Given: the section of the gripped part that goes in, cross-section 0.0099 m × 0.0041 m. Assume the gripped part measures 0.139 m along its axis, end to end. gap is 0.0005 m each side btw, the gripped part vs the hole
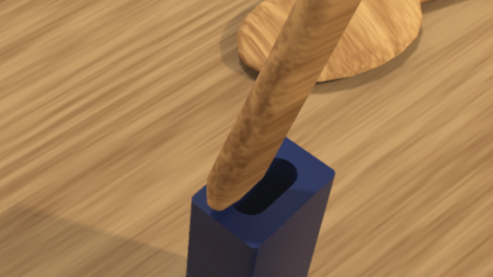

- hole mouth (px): [264, 185]
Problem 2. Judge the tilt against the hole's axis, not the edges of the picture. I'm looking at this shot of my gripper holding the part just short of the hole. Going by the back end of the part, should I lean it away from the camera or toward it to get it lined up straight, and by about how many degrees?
Toward the camera, 14°
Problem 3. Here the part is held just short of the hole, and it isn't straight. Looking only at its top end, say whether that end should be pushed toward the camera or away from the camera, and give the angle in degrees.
Toward the camera, 14°
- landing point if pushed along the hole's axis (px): [223, 205]
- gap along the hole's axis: 1.6 mm
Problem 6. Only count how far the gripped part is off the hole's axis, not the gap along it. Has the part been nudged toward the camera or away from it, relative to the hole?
Toward it
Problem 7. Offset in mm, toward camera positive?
4.2 mm
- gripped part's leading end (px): [224, 198]
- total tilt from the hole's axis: 21°
